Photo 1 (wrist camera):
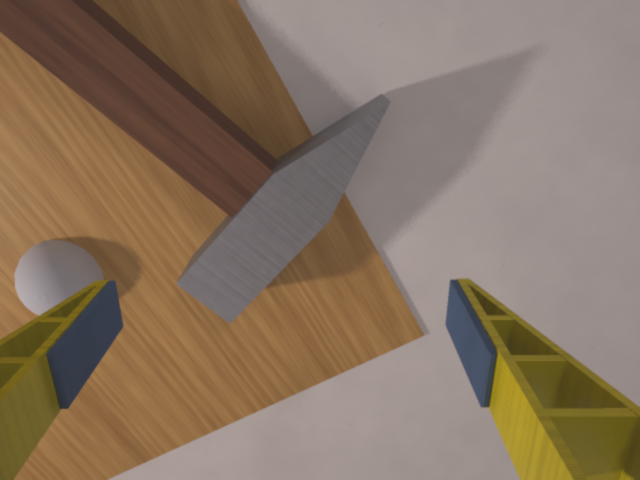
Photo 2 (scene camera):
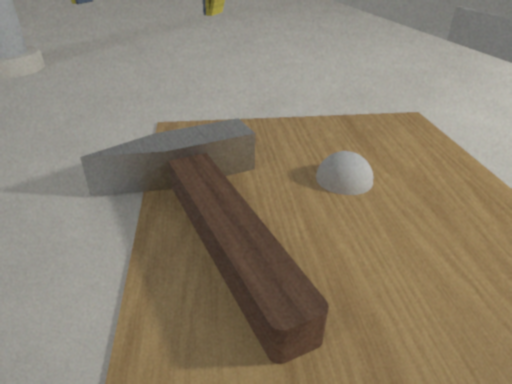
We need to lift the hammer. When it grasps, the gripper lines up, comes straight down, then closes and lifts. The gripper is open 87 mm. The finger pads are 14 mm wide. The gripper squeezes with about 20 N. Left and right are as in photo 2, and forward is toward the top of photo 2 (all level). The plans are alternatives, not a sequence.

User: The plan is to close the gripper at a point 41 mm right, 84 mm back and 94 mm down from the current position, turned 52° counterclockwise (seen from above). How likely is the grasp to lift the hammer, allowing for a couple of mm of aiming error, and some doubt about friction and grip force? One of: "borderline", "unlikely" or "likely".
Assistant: unlikely

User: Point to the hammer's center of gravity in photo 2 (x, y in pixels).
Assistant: [190, 160]

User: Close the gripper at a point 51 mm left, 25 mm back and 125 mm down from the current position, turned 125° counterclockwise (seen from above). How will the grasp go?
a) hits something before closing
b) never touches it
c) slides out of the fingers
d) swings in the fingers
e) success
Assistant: a
